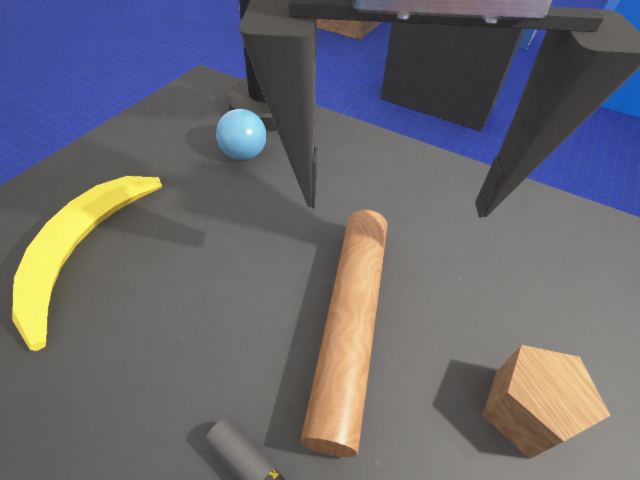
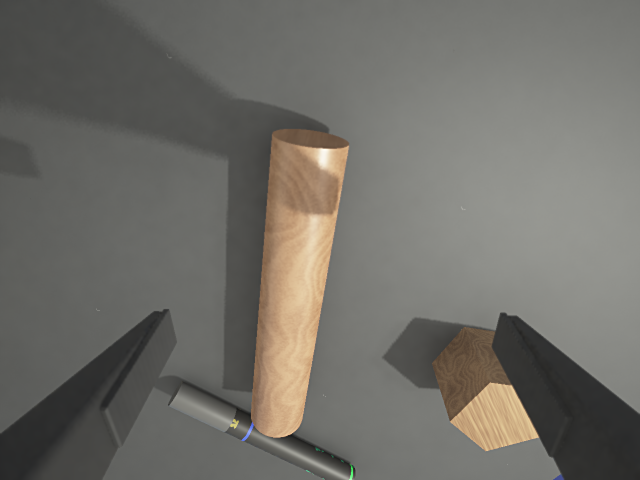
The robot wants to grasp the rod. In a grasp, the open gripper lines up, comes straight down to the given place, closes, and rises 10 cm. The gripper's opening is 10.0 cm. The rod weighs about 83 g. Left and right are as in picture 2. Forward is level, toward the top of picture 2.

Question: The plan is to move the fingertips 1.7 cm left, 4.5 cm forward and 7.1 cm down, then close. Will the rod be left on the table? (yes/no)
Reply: no

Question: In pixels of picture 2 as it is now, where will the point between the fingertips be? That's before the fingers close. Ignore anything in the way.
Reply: [294, 134]

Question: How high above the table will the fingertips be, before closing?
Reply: 1.2 cm

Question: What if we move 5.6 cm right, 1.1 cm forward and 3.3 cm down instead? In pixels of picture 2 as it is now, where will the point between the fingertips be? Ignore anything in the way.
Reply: [483, 248]

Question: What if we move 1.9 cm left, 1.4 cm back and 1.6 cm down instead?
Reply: [280, 326]
